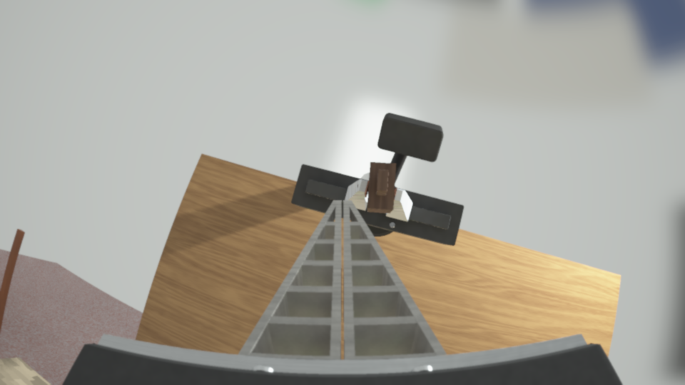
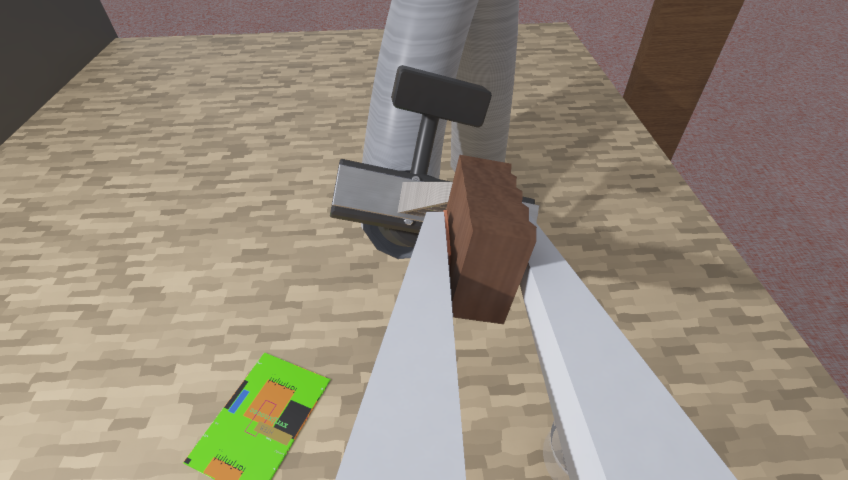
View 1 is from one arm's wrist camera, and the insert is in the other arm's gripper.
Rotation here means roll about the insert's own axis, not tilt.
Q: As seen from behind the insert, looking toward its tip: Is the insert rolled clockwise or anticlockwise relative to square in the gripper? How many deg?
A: 10.5° clockwise
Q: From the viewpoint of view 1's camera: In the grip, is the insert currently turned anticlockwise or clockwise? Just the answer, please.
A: Anticlockwise
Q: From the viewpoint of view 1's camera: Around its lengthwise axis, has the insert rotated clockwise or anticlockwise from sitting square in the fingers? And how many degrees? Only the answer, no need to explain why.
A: 10.5° anticlockwise
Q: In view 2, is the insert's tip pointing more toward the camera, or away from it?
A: Away
